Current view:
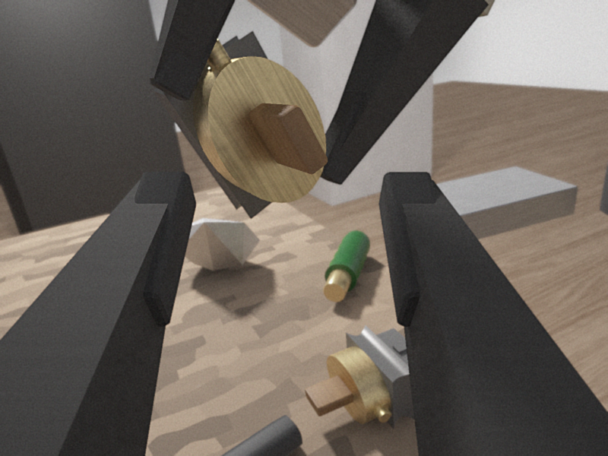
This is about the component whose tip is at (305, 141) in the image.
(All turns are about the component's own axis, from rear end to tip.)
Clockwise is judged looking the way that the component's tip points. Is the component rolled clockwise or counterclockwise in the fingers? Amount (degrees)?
29 degrees counterclockwise
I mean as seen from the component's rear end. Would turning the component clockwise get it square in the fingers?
Yes
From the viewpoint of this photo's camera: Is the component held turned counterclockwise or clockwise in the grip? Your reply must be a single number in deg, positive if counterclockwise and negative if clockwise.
-29
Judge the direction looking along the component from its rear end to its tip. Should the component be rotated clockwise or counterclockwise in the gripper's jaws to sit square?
Clockwise
